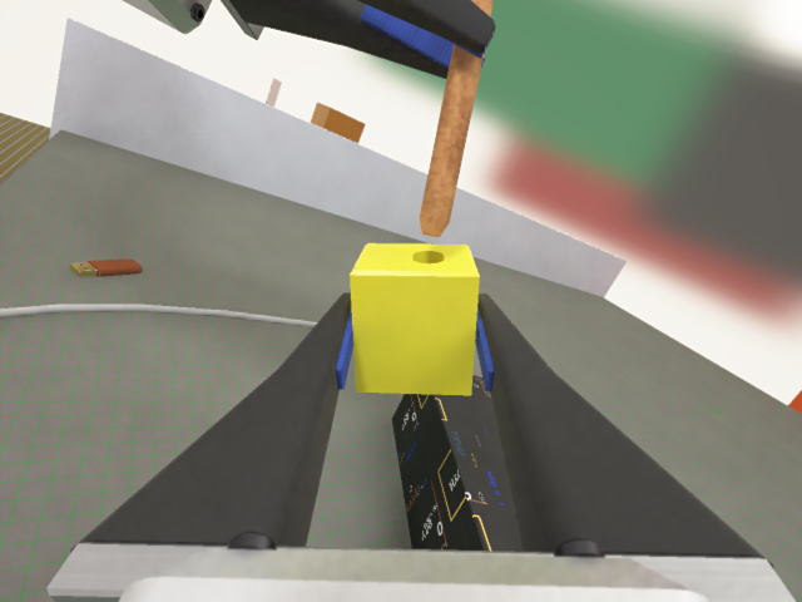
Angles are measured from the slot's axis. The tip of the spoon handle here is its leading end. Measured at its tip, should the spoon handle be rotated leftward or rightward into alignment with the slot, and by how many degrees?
Rightward, 10°
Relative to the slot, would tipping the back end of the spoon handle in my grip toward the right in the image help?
No
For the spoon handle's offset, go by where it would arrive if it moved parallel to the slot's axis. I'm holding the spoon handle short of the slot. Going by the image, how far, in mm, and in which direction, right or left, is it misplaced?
0.6 mm, right
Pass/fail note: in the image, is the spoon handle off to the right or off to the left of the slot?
Off to the right
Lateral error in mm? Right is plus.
0.6 mm
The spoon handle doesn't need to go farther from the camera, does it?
Yes, it does.
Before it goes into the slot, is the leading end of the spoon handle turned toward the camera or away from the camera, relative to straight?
toward
